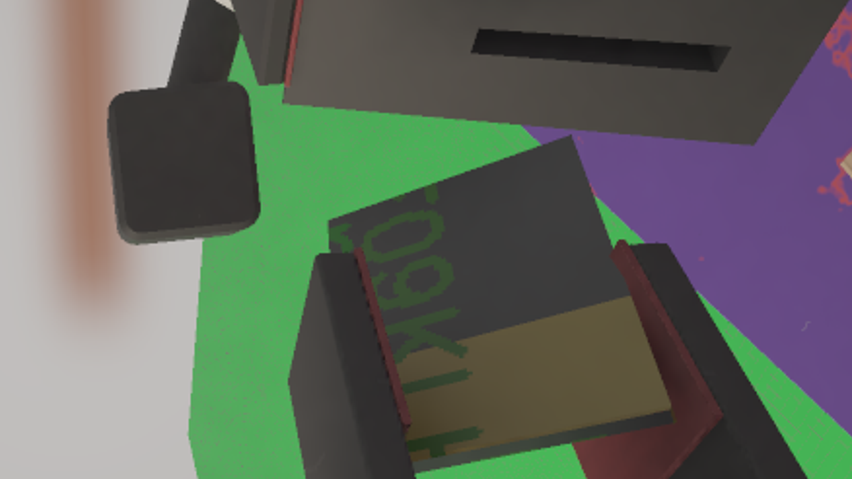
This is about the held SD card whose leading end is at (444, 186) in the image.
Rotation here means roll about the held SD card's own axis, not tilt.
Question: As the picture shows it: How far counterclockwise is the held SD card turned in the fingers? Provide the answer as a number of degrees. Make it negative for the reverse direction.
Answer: +32

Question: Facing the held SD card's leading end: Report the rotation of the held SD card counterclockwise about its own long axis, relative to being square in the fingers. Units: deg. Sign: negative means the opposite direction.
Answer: -32
